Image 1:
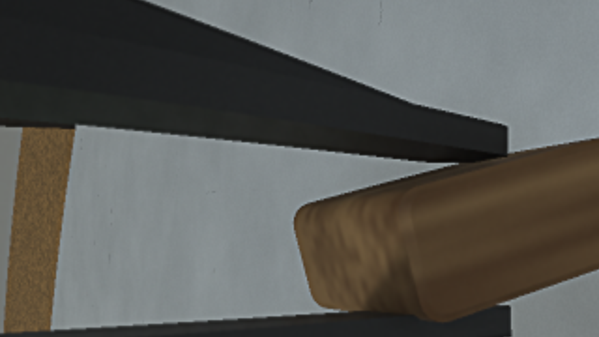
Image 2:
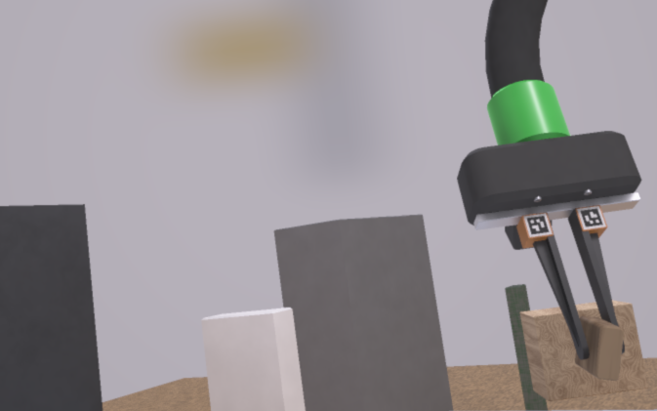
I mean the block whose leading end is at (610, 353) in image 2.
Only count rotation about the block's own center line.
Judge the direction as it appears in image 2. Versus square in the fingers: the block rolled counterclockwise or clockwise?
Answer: clockwise
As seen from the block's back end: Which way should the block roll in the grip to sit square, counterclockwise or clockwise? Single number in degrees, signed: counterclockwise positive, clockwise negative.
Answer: -15
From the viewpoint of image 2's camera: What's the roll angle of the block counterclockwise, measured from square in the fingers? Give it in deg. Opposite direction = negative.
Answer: -15
